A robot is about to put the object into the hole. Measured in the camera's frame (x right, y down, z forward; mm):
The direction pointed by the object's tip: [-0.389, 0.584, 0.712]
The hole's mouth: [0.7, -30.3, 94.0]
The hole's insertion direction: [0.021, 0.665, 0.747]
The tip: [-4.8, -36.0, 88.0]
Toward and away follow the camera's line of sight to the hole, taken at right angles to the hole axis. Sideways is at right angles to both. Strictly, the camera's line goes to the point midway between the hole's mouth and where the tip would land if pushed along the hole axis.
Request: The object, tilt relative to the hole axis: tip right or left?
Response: left
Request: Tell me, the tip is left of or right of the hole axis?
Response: left
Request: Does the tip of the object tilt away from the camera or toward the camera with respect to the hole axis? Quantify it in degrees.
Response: away, 3°
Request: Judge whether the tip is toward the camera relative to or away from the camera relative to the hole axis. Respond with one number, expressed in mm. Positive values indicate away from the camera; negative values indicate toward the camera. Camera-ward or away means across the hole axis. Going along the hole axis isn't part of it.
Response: 0.5
